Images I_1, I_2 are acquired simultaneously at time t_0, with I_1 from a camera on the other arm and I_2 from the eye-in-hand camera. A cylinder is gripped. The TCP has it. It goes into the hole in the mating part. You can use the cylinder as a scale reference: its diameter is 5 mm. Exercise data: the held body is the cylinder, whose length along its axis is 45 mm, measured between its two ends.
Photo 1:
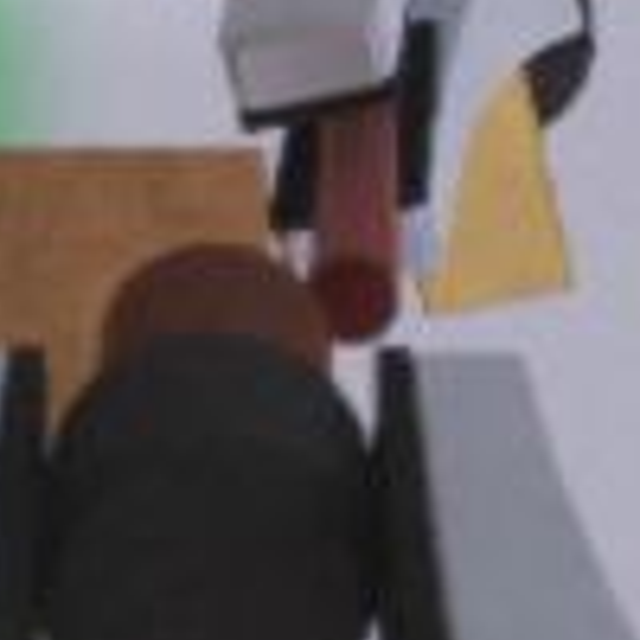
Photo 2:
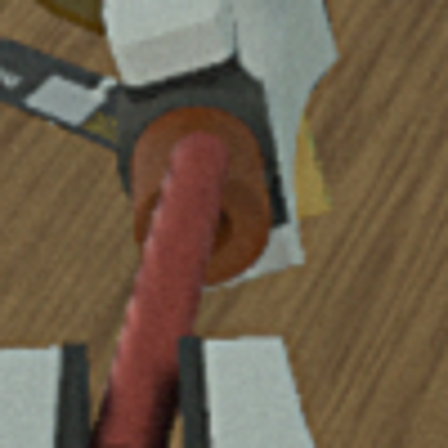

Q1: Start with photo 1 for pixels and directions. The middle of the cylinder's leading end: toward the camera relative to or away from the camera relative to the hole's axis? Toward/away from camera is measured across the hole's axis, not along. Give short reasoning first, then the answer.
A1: Photo 1: tip at (352, 300), hole at (215, 344)
Photo 2: tip at (201, 159), hole at (202, 229)
Let g be the gap along the axis, d the offset away from photo 1's camera, and s the offset to the right in photo 1
s ≈ 7.1 mm
In photo 1 it looks 2.5 mm out along the axis: 0.45 g - 0.89 d + 0.06 s = 2.5
In photo 2 it looks -5.8 mm out along the axis: 0.48 g + 0.16 d - 0.86 s = -5.8
Solving: g = 1.2 mm, d = -1.7 mm
Answer: Toward
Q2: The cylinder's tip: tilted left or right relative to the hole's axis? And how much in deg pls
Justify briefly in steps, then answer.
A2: Tip at (352, 300)
30 mm back along its center line: (358, 160)
If it were straight, that would be at (334, 96)
The difference has a component of 22.7 px right
At about 15.73 px/mm, that's 22.7 / 15.73 = 1.4 mm
Its tail end leans asin(1.4 / 30) = 3° that way, so its tip points left
Answer: Left, 3°
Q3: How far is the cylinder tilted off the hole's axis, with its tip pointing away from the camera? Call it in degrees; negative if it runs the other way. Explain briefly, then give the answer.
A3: Tip at (352, 300)
30 mm back along its center line: (358, 160)
If it were straight, that would be at (334, 96)
The difference has a component of 62.8 px away from the camera
At about 14.63 px/mm, that's 62.8 / 14.63 = 4.3 mm
Its tail end leans asin(4.3 / 30) = 8° that way, so its tip points toward the camera
Answer: -8
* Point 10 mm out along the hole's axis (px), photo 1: (218, 263)
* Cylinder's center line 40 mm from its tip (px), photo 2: (132, 432)
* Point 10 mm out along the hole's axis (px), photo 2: (208, 288)
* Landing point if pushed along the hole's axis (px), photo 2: (200, 153)
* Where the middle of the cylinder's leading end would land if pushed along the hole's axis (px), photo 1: (353, 311)
